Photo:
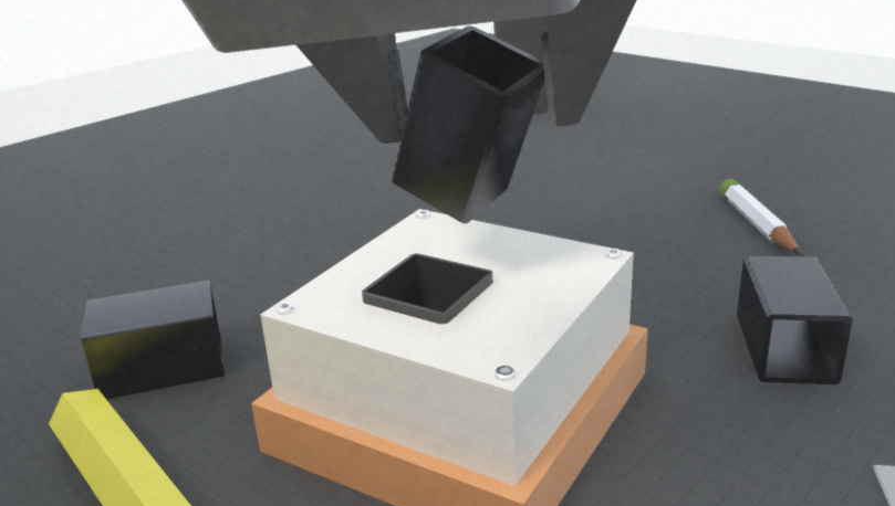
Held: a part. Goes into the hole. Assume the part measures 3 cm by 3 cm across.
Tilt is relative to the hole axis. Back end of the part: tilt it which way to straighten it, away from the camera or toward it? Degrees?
Away from the camera, 15°

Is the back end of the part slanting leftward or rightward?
It slants rightward.

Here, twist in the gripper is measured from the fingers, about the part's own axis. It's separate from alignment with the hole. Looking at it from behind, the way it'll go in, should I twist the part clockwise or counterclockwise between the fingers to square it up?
counterclockwise

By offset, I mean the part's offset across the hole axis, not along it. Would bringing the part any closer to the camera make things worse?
No

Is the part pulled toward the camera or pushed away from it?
pushed

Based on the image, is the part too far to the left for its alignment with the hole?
No

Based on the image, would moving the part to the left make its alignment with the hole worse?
No

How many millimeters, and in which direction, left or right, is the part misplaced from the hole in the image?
9.3 mm, right
